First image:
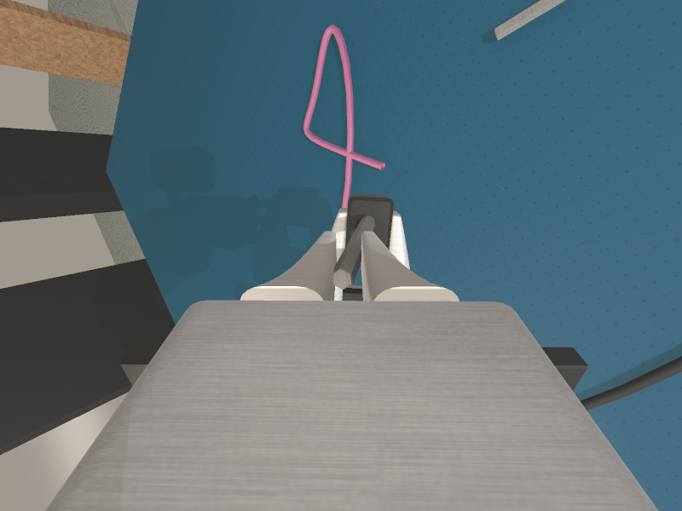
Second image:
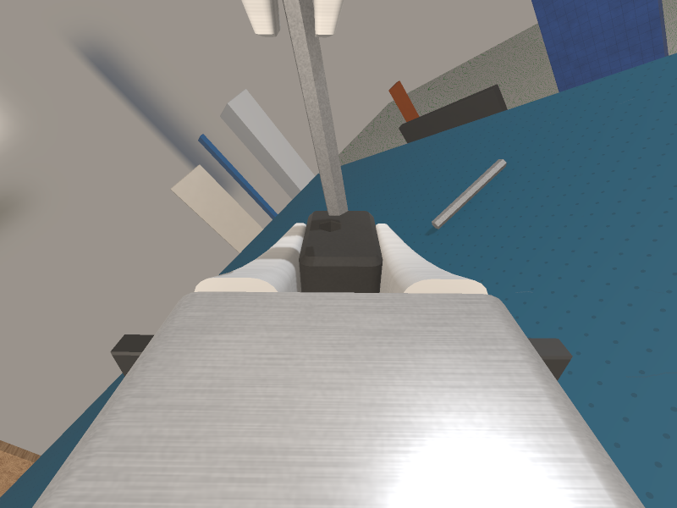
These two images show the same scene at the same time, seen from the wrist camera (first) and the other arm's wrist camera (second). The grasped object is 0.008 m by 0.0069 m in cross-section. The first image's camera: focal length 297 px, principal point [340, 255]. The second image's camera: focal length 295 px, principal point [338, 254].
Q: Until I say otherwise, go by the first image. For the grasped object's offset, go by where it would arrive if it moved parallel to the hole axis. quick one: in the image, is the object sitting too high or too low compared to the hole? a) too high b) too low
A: a

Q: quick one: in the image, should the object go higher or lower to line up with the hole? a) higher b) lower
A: b

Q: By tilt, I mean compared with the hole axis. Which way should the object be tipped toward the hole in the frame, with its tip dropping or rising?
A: dropping

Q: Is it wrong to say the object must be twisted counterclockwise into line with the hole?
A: Yes

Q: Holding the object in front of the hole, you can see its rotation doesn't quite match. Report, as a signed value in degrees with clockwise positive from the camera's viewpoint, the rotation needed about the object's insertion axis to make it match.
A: +11 degrees

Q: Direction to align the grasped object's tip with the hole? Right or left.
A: left

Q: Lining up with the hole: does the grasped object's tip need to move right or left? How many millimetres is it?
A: left, 3 mm

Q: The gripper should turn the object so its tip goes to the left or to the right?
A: So the tip goes to the left.
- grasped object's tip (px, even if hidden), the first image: [368, 221]
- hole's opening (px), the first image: [362, 224]
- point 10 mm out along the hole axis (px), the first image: [363, 228]
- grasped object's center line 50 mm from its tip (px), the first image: [354, 252]
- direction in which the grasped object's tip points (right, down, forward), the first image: [0.20, -0.35, 0.92]
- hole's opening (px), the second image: [330, 225]
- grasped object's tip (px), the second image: [337, 211]
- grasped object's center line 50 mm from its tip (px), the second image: [305, 42]
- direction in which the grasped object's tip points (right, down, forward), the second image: [0.17, 0.81, 0.56]
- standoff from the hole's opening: 4 mm
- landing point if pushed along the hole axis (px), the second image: [337, 222]
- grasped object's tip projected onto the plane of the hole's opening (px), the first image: [367, 220]
